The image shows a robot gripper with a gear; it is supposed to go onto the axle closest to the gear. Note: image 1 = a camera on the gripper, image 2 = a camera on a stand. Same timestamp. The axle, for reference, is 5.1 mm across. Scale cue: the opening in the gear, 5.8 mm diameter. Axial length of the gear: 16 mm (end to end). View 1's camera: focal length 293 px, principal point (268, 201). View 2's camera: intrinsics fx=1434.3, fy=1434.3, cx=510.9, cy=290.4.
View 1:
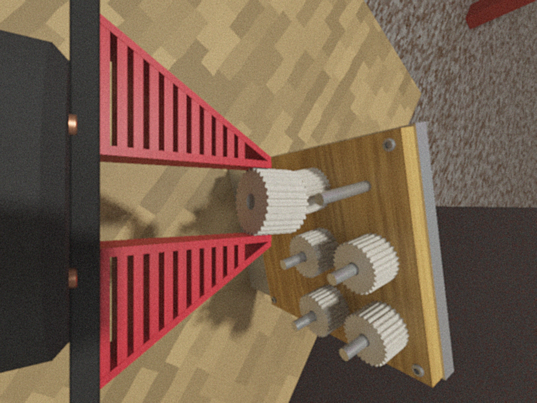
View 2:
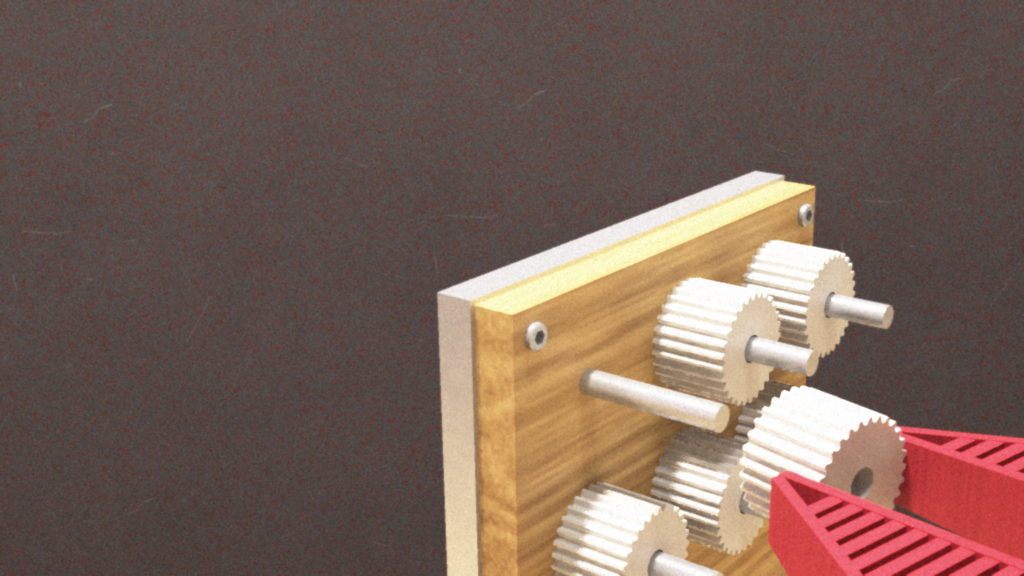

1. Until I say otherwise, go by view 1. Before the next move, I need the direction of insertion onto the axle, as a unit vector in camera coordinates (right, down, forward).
[0.81, -0.21, 0.54]
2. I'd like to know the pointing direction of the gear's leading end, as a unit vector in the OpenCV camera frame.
[0.84, 0.00, 0.54]
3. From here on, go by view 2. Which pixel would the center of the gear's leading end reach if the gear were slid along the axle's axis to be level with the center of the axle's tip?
(715, 431)
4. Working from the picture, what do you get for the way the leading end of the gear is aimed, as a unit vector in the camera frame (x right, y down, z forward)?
[-0.63, -0.25, 0.74]
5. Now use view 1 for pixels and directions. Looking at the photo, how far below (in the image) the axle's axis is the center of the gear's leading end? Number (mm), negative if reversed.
-2.4
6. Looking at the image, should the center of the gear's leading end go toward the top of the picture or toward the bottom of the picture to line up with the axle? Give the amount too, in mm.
Down, 2.4 mm
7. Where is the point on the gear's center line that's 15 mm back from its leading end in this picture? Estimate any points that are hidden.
(253, 201)
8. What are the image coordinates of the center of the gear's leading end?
(288, 201)
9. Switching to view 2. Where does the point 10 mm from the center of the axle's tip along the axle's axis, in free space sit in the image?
(772, 432)
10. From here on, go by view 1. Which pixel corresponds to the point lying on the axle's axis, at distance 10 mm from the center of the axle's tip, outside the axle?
(299, 205)
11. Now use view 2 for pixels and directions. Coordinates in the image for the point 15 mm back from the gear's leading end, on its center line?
(857, 482)
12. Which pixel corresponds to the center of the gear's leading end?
(785, 451)
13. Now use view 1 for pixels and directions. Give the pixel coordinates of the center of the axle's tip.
(319, 199)
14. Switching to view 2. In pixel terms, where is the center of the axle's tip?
(721, 418)
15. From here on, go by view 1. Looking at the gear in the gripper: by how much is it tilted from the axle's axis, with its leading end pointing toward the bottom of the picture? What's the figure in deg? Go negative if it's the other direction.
12
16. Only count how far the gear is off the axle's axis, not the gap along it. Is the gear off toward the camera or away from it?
away
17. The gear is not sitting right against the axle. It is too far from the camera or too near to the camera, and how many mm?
Too far from the camera, by 1.3 mm.
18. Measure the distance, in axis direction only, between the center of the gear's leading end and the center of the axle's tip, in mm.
13.8 mm
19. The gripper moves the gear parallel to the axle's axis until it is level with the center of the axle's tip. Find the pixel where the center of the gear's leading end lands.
(315, 194)
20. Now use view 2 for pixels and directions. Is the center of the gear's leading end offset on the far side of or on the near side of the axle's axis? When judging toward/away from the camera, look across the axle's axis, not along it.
Near side
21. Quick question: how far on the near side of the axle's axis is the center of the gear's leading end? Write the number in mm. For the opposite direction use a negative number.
1.1
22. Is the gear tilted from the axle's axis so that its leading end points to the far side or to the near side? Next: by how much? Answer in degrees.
Far side, 11 deg
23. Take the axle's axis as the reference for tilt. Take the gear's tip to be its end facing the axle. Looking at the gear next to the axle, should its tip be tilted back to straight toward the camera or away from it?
Its tip should be tilted back toward the camera.
